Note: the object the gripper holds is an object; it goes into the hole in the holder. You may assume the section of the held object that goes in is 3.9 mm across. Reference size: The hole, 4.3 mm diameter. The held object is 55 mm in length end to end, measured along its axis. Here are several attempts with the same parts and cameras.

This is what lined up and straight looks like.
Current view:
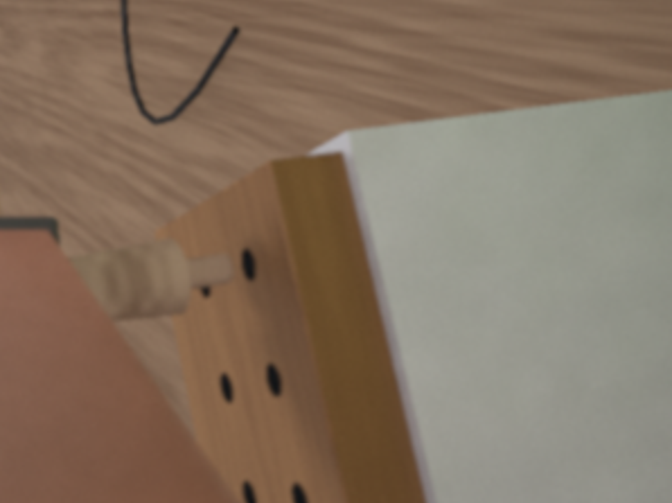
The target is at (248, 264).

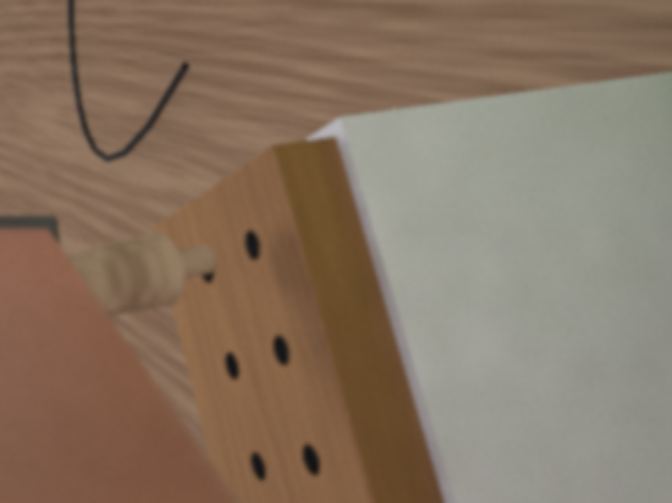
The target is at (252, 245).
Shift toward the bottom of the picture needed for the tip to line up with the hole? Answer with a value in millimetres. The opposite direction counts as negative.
-0.7
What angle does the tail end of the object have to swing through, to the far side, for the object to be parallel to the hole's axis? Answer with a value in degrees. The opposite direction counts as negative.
8
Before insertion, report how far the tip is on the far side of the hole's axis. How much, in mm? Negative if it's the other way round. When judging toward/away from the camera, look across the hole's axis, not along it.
-4.1

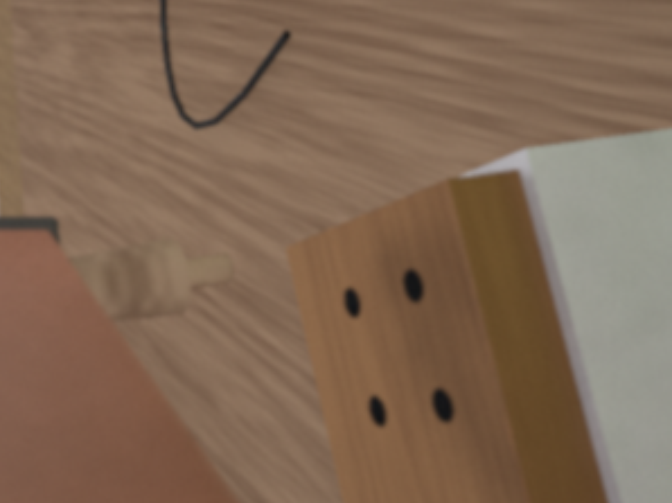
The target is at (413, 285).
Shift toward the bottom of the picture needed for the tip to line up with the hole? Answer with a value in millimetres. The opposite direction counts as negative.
5.8
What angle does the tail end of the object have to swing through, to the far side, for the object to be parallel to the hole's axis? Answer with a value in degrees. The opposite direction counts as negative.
0
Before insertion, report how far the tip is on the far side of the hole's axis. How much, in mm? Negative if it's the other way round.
8.4

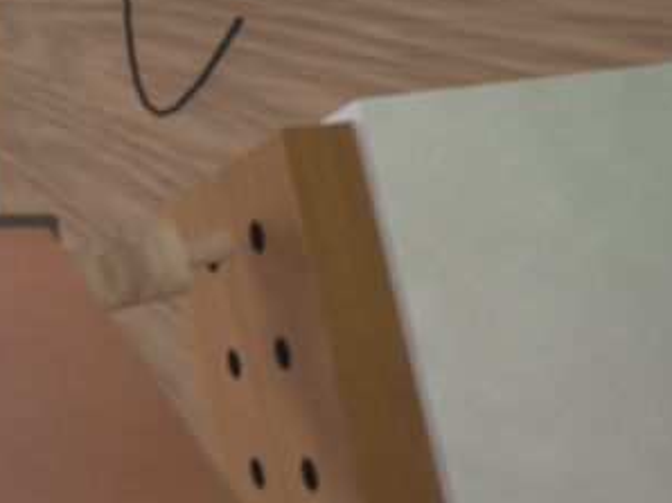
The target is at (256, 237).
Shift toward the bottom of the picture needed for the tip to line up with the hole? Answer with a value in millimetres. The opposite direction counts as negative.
-0.2
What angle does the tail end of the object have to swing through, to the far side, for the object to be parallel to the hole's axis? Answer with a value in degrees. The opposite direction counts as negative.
-4
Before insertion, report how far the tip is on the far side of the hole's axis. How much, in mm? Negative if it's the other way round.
0.1

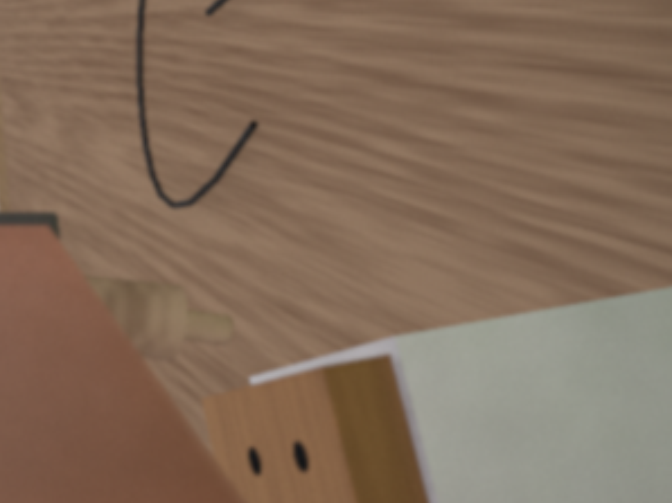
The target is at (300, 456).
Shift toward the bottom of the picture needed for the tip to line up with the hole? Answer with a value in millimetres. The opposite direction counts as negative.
17.4
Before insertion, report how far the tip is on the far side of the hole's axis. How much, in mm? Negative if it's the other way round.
-9.9

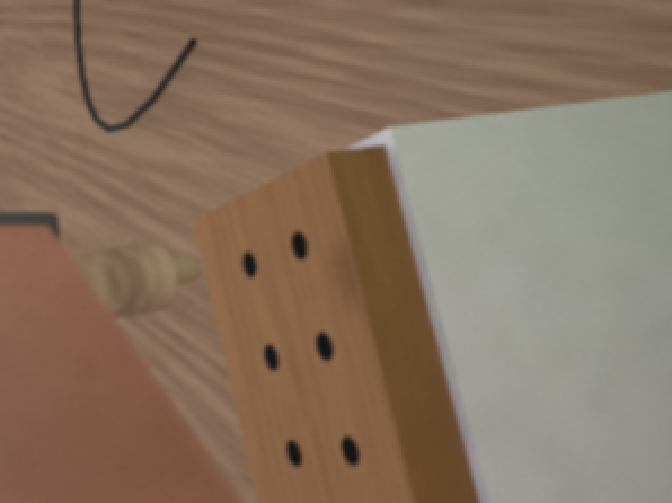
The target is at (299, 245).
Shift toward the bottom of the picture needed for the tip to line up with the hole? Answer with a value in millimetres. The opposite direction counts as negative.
-0.5
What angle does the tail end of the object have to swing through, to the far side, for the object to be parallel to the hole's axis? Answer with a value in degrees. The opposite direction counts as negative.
15
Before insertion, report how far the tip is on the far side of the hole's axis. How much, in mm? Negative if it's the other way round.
-4.0

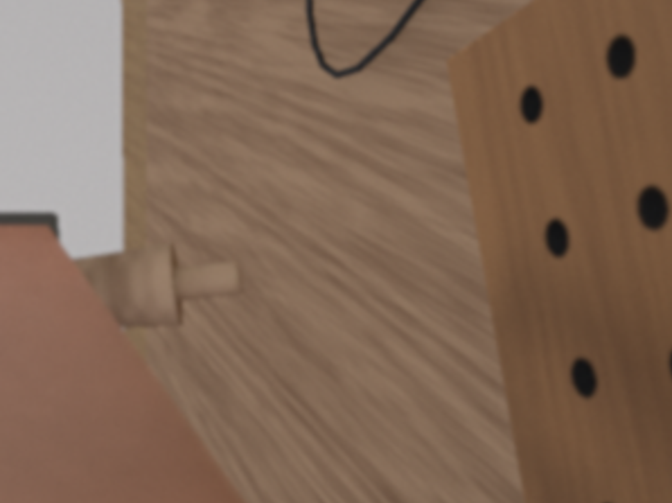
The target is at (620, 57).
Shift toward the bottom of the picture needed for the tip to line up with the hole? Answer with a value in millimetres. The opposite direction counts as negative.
-20.3
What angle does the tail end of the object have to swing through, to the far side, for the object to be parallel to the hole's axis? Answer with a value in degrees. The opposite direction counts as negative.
-21
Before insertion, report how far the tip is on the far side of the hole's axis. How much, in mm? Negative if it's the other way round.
24.8

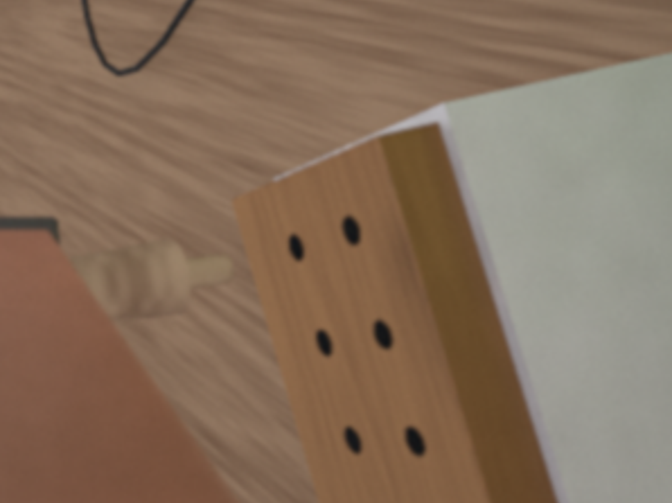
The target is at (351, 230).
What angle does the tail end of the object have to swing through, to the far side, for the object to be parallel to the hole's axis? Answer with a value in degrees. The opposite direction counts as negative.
-3
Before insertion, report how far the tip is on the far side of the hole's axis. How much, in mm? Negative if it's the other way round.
-5.6
